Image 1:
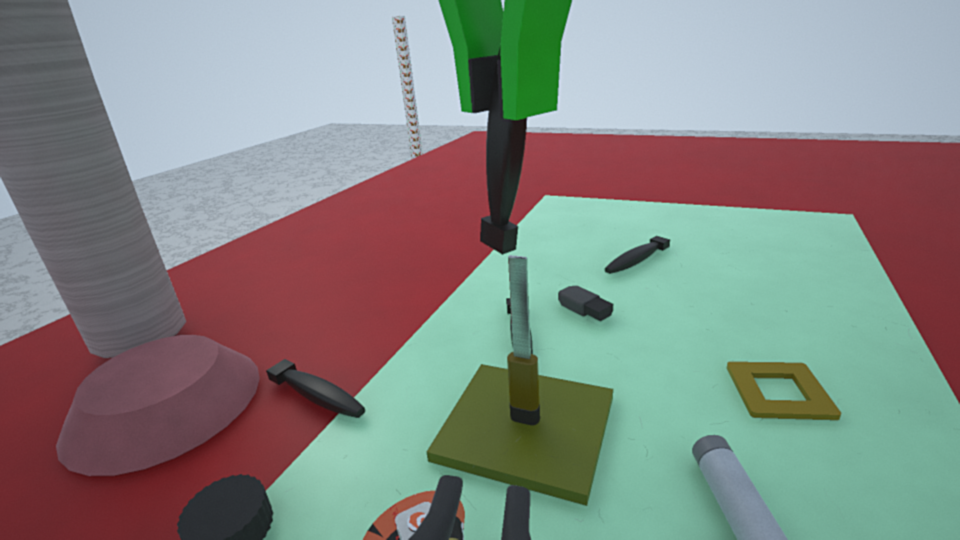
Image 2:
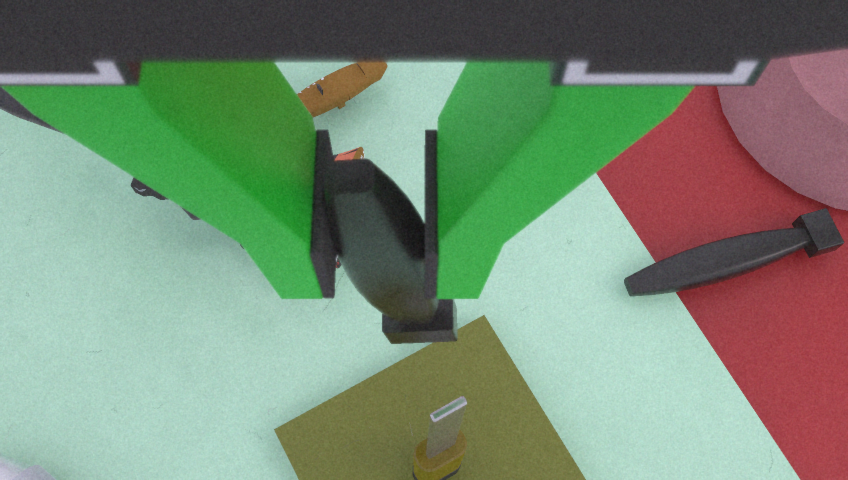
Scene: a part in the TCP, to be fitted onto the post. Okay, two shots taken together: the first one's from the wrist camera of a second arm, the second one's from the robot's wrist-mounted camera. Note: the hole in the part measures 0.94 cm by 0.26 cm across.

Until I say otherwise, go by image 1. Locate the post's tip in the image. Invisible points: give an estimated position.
[517, 256]
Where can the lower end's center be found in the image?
[497, 245]
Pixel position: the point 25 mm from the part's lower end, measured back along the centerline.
[502, 189]
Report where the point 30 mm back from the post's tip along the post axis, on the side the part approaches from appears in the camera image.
[514, 193]
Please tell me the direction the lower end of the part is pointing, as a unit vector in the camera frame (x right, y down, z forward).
[-0.05, 0.86, 0.51]
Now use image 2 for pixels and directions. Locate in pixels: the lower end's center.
[423, 324]
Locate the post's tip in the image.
[448, 408]
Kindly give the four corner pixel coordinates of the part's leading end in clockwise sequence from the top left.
[389, 308], [456, 305], [457, 341], [390, 344]
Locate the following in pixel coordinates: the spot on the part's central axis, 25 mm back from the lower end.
[408, 294]
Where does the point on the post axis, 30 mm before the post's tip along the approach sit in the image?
[455, 377]
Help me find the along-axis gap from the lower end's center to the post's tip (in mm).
12.4
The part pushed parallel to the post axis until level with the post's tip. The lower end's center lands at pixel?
[422, 340]
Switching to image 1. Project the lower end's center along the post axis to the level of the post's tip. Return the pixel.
[499, 271]
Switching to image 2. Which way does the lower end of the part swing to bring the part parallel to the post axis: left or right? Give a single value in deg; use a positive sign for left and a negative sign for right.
8
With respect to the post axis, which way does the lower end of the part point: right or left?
right
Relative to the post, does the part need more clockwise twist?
No.
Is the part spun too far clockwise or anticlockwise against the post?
clockwise
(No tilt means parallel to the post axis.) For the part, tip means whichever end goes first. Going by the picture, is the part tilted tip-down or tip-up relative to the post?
tip-up
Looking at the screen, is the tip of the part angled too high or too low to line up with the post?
Too high
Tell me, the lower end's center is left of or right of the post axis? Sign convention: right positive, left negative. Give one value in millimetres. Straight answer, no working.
-5.9
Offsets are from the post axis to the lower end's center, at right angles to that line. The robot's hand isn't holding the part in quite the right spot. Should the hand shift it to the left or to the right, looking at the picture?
It should shift it to the right.
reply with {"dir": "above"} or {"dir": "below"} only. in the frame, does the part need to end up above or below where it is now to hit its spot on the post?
{"dir": "below"}
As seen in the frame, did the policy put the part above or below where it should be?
Above
